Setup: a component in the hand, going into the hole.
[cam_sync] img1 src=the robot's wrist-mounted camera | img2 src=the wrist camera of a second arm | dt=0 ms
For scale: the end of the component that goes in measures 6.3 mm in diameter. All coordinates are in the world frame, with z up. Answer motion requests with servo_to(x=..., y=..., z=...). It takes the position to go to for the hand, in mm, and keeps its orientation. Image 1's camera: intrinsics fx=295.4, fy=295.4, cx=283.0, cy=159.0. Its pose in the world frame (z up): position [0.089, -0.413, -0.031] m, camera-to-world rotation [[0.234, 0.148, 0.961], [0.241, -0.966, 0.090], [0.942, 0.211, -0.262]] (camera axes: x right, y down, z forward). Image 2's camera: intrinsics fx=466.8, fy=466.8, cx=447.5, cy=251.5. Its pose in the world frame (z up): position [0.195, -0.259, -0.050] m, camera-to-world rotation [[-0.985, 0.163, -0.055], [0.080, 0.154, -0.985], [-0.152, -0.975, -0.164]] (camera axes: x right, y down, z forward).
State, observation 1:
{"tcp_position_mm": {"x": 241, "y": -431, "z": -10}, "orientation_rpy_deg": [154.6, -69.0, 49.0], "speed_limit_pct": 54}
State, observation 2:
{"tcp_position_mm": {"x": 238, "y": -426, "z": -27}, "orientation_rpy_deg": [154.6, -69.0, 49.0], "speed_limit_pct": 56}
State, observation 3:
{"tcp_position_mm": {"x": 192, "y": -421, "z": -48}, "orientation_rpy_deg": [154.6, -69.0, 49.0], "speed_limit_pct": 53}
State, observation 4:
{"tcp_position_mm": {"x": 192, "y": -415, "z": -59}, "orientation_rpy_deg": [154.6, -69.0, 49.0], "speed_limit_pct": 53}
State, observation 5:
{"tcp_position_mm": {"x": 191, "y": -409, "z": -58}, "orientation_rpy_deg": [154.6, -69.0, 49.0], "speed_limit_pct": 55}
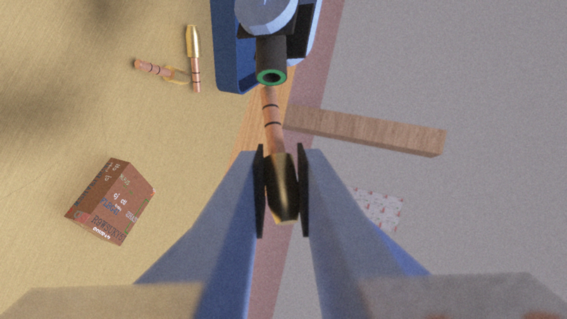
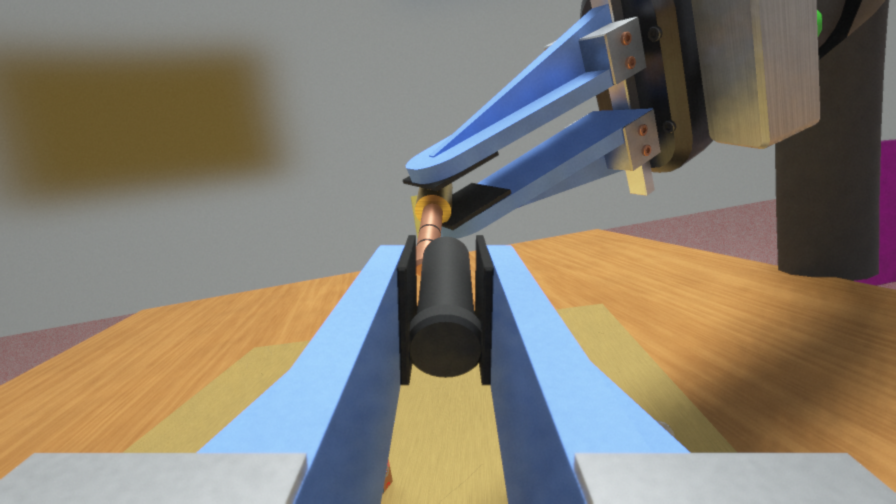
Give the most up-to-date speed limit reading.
55%
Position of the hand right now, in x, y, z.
{"x": 191, "y": -409, "z": -58}
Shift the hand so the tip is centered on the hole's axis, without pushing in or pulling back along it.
servo_to(x=185, y=-407, z=-55)
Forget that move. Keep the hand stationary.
servo_to(x=191, y=-409, z=-58)
